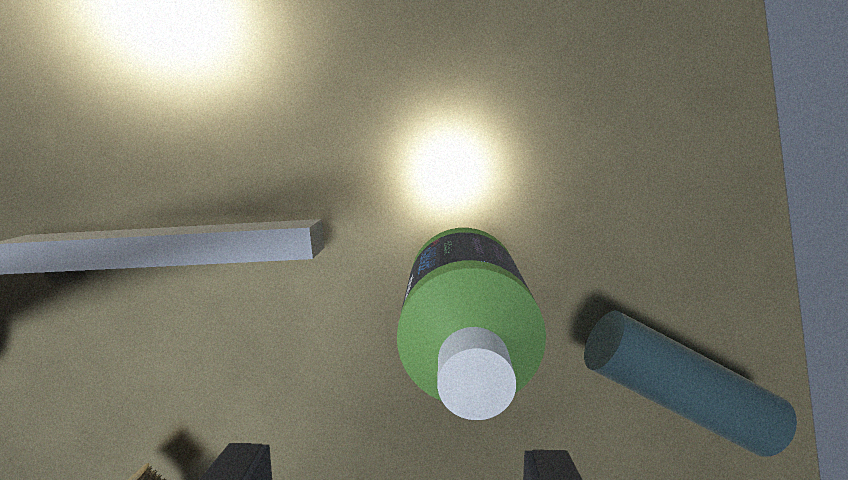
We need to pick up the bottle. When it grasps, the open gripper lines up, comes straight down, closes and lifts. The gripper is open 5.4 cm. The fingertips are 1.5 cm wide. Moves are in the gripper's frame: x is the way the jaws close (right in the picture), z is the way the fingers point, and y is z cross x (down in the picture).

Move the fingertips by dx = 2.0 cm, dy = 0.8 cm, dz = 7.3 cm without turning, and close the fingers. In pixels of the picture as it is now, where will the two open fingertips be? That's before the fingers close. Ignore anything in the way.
(397, 357) and (546, 359)

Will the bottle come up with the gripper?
Yes
